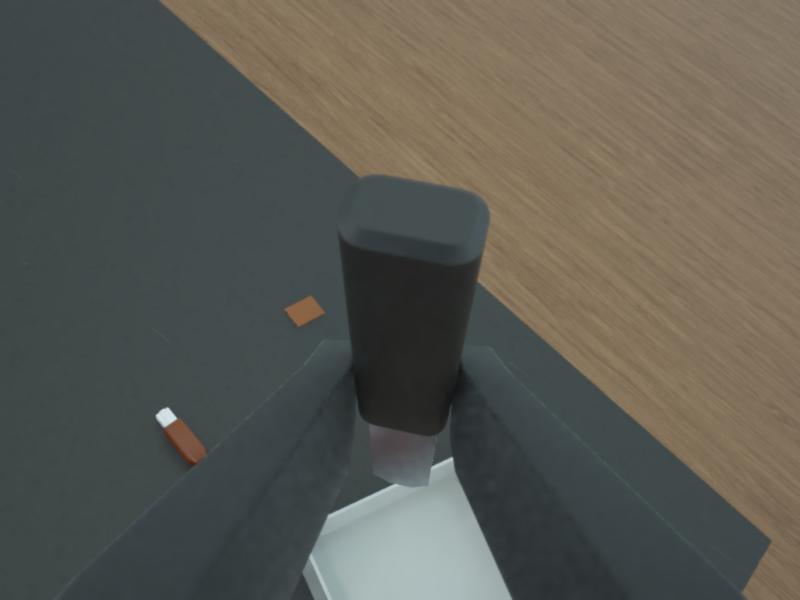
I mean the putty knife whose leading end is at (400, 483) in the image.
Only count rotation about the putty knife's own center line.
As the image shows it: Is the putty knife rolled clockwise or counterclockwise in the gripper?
Clockwise
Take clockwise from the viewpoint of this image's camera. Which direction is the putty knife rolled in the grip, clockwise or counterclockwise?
Clockwise
